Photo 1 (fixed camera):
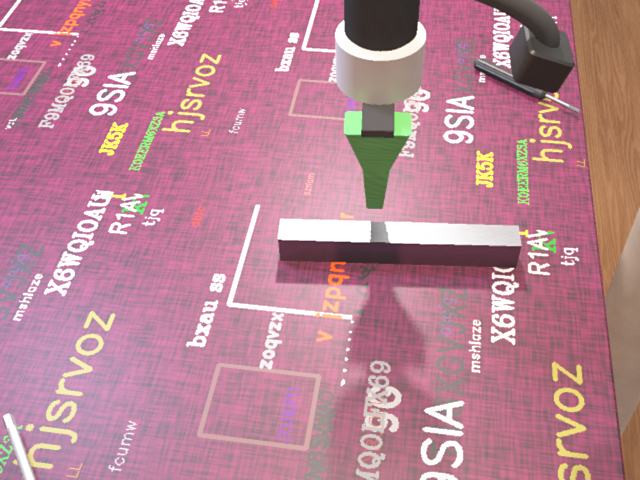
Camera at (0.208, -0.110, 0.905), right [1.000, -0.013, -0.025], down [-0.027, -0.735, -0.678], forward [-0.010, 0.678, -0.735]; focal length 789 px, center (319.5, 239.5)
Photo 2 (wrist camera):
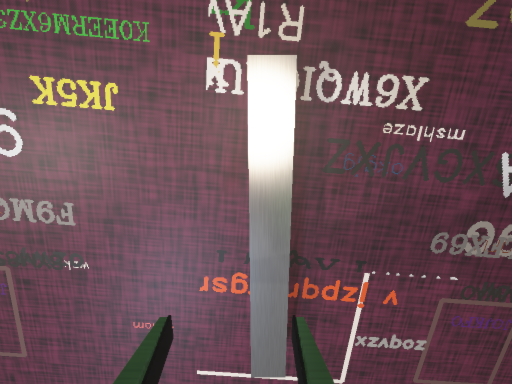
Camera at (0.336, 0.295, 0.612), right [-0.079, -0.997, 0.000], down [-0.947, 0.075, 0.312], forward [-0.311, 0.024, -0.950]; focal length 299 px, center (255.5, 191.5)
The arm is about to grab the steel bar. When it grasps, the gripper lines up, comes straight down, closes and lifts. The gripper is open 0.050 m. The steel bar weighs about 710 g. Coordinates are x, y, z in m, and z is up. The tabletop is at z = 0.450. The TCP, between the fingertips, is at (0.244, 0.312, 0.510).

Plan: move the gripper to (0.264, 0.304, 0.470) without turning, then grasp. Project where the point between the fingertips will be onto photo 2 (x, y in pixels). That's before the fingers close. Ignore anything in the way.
(249, 239)

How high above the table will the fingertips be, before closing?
0.020 m

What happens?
It's held firmly, and lifts cleanly.
